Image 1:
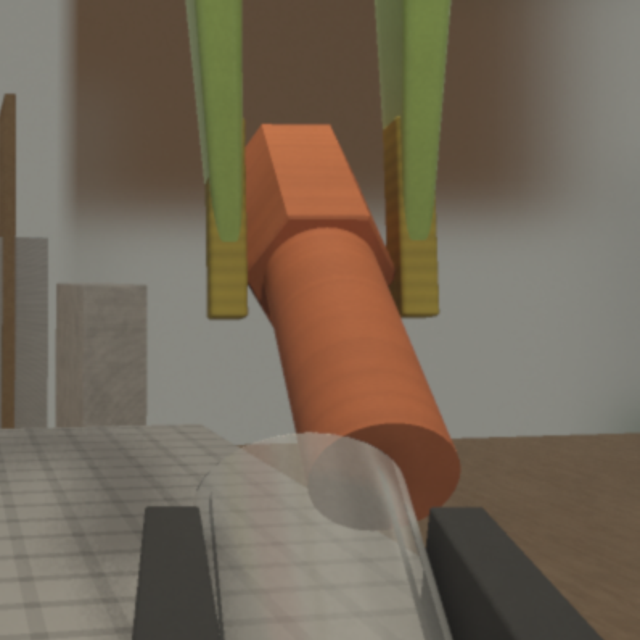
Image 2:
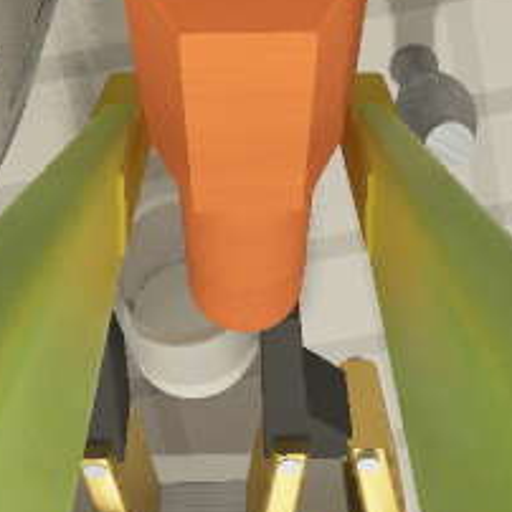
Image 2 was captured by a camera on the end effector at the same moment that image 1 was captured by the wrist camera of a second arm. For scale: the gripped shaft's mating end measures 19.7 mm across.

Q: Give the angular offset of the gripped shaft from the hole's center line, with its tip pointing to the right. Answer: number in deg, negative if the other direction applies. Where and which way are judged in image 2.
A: -1
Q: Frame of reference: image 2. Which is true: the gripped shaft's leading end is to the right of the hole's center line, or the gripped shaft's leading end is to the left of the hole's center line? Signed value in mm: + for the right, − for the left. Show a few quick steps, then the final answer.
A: Tip at [246, 274], hole at [182, 264]
Gap along the axis ≈ 1.6 mm
Pushed straight in, it lands at [246, 277]
Its miss has a component of 61.7 px to the right
Scale that way ≈ 5.77 px/mm
Offset = 61.7 / 5.77 = 10.7 mm
Final answer: 10.7
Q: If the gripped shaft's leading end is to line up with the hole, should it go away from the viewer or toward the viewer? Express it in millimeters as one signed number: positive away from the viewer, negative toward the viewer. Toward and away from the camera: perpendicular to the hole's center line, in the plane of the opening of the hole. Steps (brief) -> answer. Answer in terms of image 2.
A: Image 2: tip at [246, 274], hole at [182, 264]
Image 1: tip at [383, 479], hole at [297, 501]
Let g be the gap along the axis, d the offset away from image 2's camera, and s the offset to the right in image 2
s ≈ 10.7 mm
In image 2 it looks -4.1 mm out along the axis: 0.31 g + 0.95 d - 0.09 s = -4.1
In image 1 it looks 1.2 mm out along the axis: 0.81 g - 0.56 d - 0.2 s = 1.2
Solving: g = 1.5 mm, d = -3.8 mm
Final answer: 3.8
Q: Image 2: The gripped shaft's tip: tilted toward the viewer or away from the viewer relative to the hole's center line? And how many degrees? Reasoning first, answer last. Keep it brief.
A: If it were straight, the gripped shaft would be seen about 17° from end-on
It's seen about 23° from end-on
Its back end leans 23 - 17 = 6° away from the viewer, so its tip points toward the viewer
Final answer: Toward, 6 deg
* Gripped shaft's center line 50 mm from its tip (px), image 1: [318, 270]
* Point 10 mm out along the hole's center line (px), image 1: [287, 442]
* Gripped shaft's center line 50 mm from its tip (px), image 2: [246, 122]
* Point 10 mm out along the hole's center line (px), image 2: [178, 245]
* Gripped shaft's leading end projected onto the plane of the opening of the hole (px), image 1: [386, 489]
